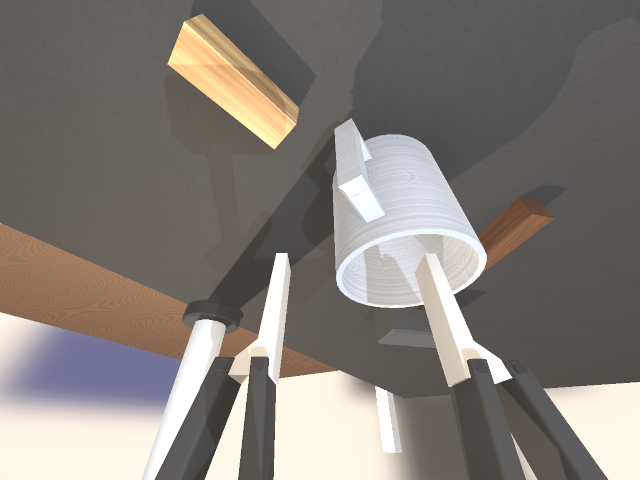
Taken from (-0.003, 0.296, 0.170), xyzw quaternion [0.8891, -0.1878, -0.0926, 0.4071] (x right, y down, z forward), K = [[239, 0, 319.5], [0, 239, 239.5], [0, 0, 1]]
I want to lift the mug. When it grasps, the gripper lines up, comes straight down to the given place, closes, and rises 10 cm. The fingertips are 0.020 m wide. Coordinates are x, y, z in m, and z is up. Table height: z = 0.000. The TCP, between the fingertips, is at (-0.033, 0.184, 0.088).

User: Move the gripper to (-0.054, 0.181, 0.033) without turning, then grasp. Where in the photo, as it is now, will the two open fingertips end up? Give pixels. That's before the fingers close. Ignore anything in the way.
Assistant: (273, 211) and (372, 211)

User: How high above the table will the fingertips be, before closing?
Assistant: 0.033 m

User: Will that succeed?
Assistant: Yes

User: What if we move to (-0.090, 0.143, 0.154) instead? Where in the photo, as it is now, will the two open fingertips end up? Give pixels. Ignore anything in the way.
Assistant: (229, 411) and (356, 412)

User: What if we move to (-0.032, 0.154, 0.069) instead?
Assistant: (313, 262) and (419, 262)

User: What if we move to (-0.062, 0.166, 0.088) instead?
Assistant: (264, 286) and (377, 287)

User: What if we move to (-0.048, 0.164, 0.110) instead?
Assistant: (279, 314) and (405, 315)
